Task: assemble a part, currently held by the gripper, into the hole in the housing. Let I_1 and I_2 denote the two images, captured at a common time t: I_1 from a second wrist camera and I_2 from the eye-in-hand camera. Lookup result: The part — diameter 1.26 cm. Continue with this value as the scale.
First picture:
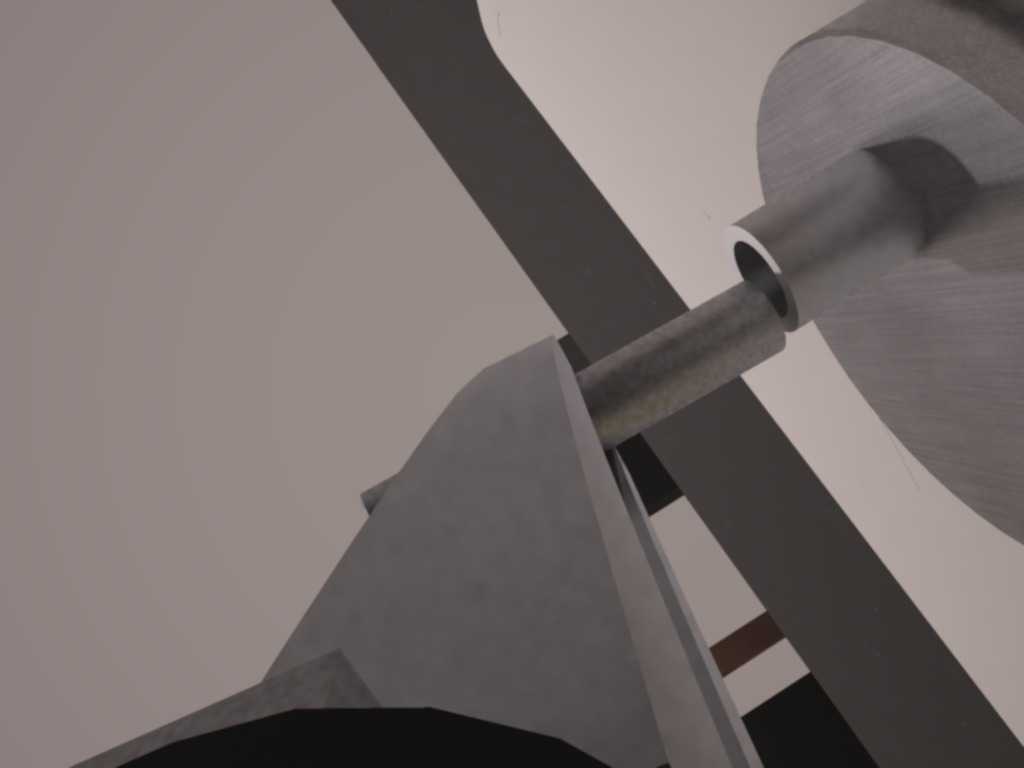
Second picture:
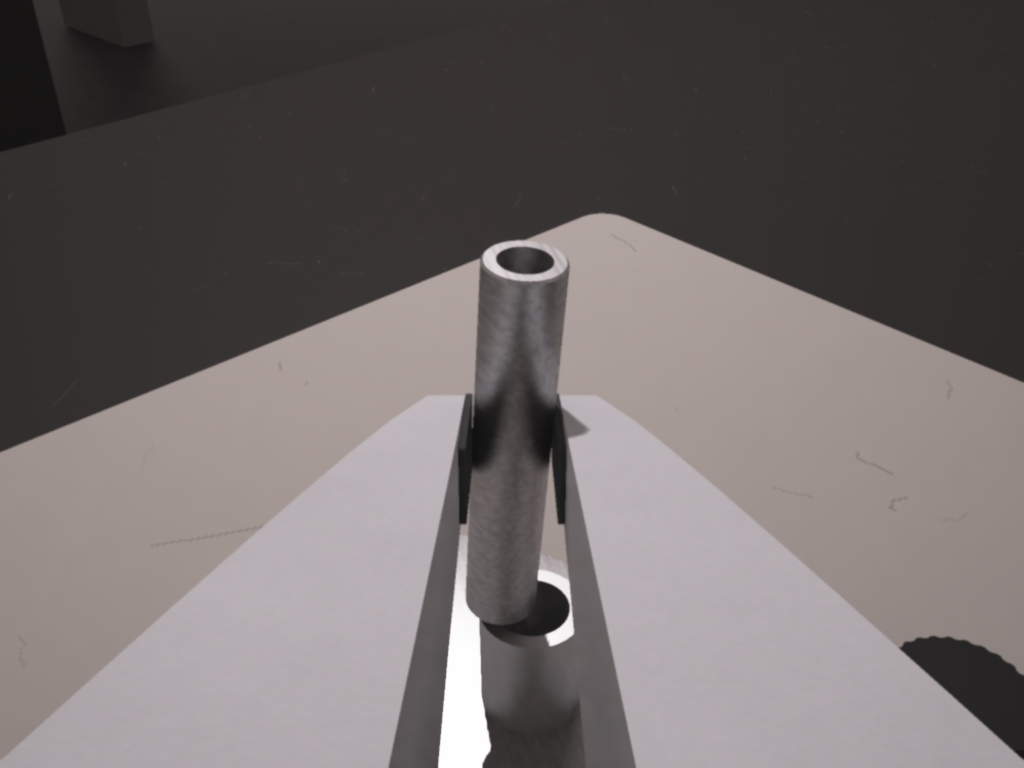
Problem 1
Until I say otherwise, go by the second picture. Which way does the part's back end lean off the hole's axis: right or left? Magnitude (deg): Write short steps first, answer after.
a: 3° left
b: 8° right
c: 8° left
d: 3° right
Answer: Tip at (500, 597)
50 mm back along its center line: (517, 367)
If it were straight, that would be at (498, 362)
The difference has a component of 19.0 px right
At about 6.62 px/mm, that's 19.0 / 6.62 = 2.9 mm
Its back end leans asin(2.9 / 50) = 3° that way, so its tip points left
So: d
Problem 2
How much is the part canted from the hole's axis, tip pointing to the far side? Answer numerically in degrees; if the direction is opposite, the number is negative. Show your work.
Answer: If it were straight, the part would be seen about 44° from end-on
It's seen about 43° from end-on
Its back end leans 44 - 43 = 1° to the near side, so its tip points to the far side
So: 1
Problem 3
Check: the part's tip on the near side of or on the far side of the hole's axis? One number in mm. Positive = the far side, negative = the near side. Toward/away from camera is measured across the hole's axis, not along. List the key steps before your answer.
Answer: The second picture: tip at (500, 597), hole at (531, 607)
The first picture: tip at (761, 316), hole at (760, 279)
Let g be the gap along the axis, d the offset away from the second picture's camera, and s the offset to the right in the second picture
s ≈ -5.6 mm
In the second picture it looks 1.6 mm out along the axis: 0.69 g + 0.72 d + 0.02 s = 1.6
In the first picture it looks 2.8 mm out along the axis: 0.95 g + 0.3 d - 0.13 s = 2.8
Solving: g = 2.1 mm, d = 0.4 mm
So: 0.4
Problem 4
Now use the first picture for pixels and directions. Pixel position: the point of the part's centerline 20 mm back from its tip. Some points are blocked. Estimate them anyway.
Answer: (653, 377)
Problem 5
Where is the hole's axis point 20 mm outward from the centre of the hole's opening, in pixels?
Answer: (651, 346)
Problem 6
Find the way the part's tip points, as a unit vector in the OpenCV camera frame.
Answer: [0.87, -0.48, 0.12]
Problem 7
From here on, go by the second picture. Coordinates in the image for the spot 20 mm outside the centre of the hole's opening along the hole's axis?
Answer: (533, 523)
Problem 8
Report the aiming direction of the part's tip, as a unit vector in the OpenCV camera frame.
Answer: [-0.06, 0.81, 0.58]
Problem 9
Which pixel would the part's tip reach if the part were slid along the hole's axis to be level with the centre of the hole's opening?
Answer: (500, 605)
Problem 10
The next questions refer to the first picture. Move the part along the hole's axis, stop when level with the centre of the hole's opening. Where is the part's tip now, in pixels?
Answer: (772, 309)
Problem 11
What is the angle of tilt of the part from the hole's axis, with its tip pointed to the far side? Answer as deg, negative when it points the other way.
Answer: 3
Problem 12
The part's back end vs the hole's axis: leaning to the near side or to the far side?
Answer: near side
